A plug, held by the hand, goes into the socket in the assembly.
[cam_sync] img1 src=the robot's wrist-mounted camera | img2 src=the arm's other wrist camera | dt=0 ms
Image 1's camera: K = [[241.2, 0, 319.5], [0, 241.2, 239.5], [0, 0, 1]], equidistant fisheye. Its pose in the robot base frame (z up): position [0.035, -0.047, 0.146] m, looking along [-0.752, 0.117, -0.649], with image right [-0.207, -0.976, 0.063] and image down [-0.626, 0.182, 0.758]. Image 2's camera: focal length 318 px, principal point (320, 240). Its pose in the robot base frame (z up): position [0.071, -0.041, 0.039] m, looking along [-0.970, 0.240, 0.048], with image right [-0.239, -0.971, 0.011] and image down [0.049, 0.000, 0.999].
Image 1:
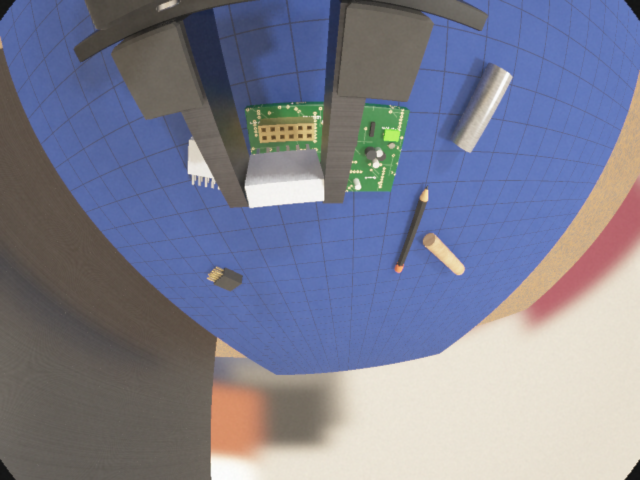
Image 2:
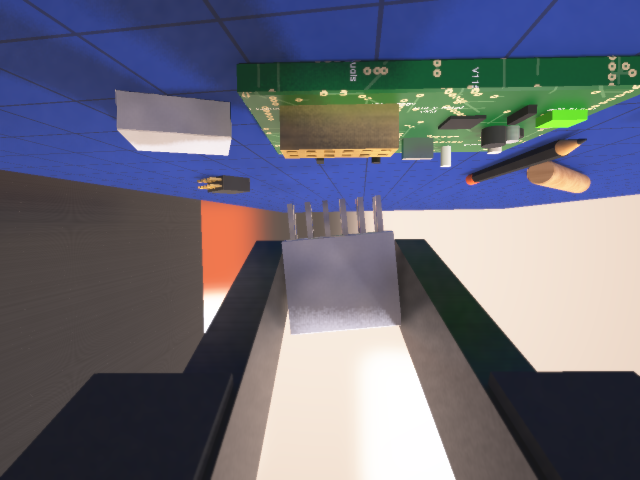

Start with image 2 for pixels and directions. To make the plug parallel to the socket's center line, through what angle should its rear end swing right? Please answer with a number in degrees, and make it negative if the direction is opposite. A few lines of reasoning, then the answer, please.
Leading end at (333, 200)
30 mm back along its center line: (342, 300)
If it were straight, that would be at (334, 300)
The difference has a component of 8.4 px right
At about 3.33 px/mm, that's 8.4 / 3.33 = 2.5 mm
Its rear end leans asin(2.5 / 30) = 5° that way, so its leading end points left
Final answer: -5

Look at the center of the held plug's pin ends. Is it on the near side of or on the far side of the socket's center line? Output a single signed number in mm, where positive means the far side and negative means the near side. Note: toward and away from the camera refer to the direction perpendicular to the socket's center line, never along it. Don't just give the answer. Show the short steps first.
Image 2: leading end at (333, 200), socket at (338, 153)
Image 1: leading end at (283, 151), socket at (286, 132)
Let g be the gap along the axis, d the offset away from image 2's camera, and s the offset to the right in image 2
s ≈ -1.6 mm
In image 2 it looks 13.4 mm out along the axis: 0.98 g + 0.21 d = 13.4
In image 1 it looks 10.1 mm out along the axis: 0.41 g + 0.89 d - 0.19 s = 10.1
Solving: g = 12.6 mm, d = 5.2 mm
Final answer: 5.2
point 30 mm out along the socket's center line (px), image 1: (283, 159)
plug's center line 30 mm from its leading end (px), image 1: (284, 183)
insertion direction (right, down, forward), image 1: [-0.06, -0.76, 0.65]
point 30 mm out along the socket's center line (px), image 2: (339, 261)
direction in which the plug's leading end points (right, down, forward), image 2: [-0.09, -1.00, -0.03]
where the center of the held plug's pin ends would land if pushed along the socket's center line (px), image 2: (332, 157)
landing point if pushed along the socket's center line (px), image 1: (284, 141)
